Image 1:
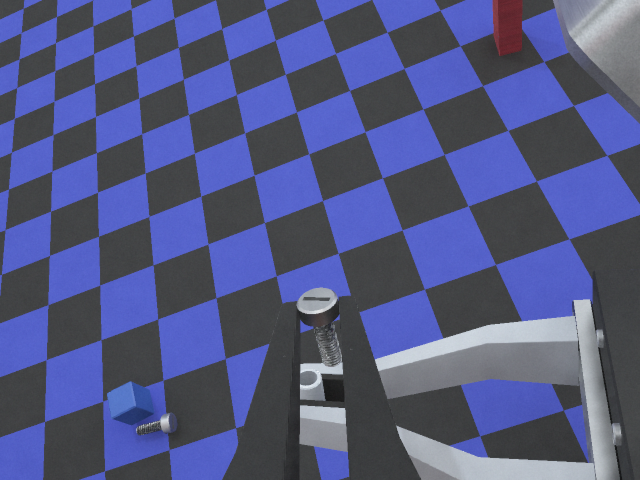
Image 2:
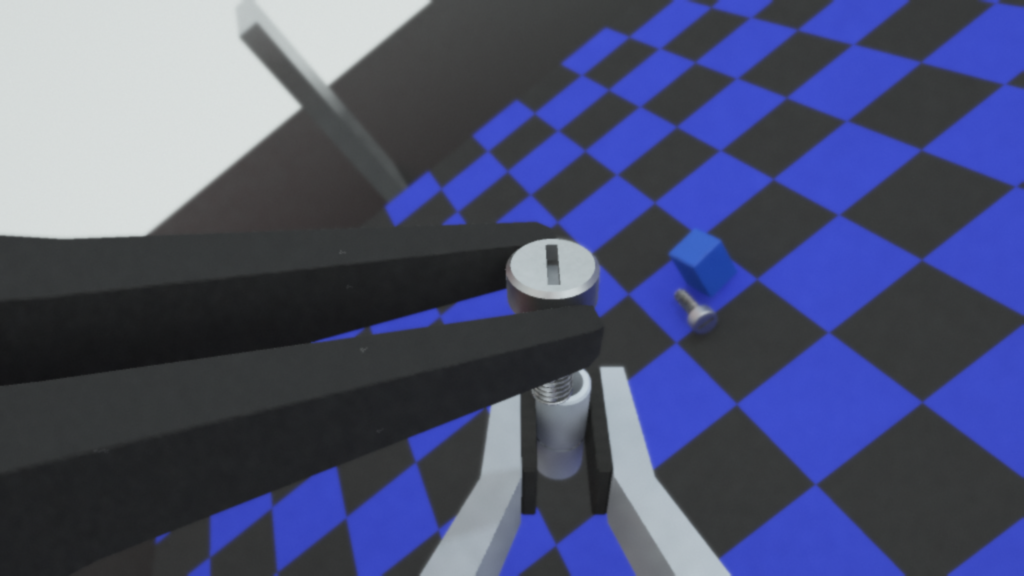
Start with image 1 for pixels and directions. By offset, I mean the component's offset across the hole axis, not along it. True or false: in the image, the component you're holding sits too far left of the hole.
False
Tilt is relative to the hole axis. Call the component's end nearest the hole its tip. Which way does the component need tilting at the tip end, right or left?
Left
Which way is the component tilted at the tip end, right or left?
Right
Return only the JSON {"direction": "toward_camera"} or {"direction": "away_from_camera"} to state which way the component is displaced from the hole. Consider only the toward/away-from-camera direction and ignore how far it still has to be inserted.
{"direction": "toward_camera"}
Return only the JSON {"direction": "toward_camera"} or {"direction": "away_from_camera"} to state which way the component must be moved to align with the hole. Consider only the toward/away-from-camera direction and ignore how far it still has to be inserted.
{"direction": "away_from_camera"}
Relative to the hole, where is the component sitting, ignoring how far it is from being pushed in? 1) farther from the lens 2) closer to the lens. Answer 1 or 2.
2
